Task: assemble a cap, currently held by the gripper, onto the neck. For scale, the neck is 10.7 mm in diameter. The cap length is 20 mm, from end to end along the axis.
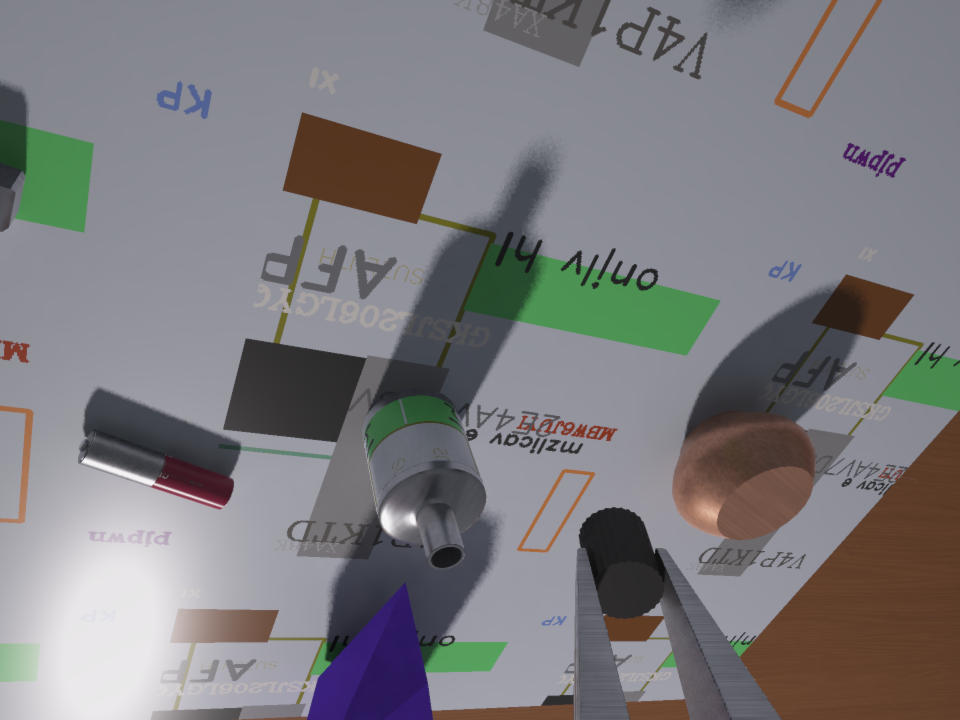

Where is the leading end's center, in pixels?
(612, 534)
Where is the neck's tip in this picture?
(446, 557)
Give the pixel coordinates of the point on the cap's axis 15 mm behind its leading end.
(622, 575)
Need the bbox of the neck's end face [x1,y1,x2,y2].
[427, 544, 465, 570]
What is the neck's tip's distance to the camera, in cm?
20.6 cm
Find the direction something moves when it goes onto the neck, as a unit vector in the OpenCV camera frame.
[-0.25, -0.58, 0.77]
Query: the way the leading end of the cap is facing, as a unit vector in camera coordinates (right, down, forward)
[0.00, -0.42, 0.91]
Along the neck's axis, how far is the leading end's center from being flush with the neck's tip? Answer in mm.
16.2 mm
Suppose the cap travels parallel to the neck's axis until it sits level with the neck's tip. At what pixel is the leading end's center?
(589, 489)
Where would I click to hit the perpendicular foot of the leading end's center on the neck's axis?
(460, 607)
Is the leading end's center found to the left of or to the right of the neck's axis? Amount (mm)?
43.2 mm right
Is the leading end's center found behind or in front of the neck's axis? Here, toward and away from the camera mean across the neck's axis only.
In front
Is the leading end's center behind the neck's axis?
No
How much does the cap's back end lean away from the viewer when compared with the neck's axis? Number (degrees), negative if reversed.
-16
